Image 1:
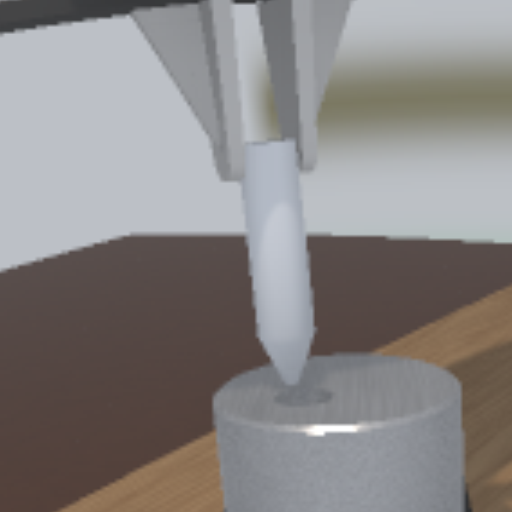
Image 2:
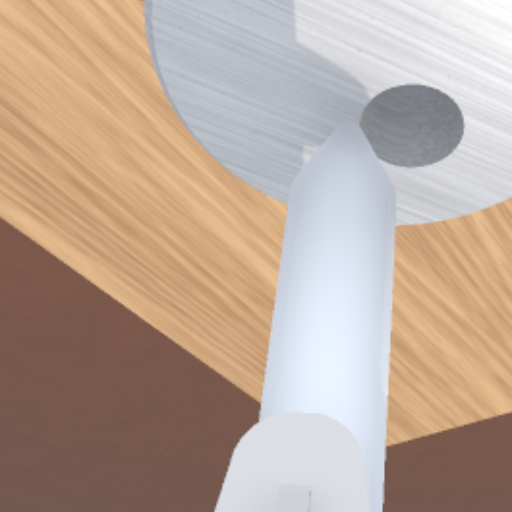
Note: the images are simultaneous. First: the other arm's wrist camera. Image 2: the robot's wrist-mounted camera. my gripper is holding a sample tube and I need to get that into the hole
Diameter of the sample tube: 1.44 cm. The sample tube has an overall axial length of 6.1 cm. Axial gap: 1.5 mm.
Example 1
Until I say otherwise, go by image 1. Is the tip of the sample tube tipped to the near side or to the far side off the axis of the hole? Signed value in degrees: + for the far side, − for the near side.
-0.4
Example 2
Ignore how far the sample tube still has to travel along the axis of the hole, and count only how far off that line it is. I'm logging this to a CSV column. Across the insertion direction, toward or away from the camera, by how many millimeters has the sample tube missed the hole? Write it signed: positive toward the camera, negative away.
-8.4
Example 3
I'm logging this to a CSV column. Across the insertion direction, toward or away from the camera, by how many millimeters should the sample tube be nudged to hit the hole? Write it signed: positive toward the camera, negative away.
8.4
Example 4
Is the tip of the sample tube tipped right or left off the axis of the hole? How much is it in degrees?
0.6° right
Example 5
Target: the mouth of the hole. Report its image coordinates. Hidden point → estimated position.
[303, 396]
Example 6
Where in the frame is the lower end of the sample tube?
[291, 382]
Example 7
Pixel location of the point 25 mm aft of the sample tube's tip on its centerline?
[281, 286]
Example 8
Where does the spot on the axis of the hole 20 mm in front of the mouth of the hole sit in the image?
[297, 318]
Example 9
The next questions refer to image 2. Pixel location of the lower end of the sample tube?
[349, 131]
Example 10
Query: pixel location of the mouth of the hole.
[411, 128]
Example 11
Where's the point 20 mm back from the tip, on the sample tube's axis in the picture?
[339, 238]
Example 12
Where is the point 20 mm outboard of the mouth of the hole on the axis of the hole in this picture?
[409, 232]
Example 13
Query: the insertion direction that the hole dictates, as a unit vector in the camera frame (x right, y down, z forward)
[0.04, -0.84, 0.54]
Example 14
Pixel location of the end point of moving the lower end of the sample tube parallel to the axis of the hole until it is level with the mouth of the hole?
[349, 124]
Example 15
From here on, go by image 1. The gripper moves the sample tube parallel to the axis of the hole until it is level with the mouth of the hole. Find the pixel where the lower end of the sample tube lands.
[292, 388]
